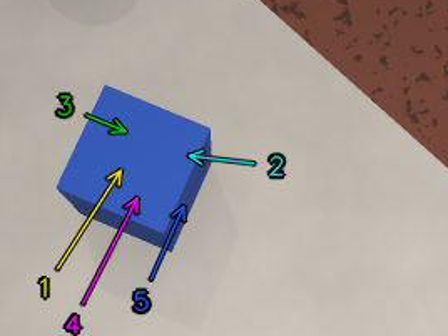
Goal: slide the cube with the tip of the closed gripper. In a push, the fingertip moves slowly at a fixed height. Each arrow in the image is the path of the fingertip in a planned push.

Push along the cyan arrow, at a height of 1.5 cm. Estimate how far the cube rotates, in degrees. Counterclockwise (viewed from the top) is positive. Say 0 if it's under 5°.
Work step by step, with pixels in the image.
The push goes from (254, 163) to (189, 155).
In the image, it goes mostly left.
The center of mass is at (140, 174). Projected to the push's height, it's at (143, 181).
The push's line passes above the center of mass.
Pushing left, above the center of mass, turns it counterclockwise.
Answer: 24
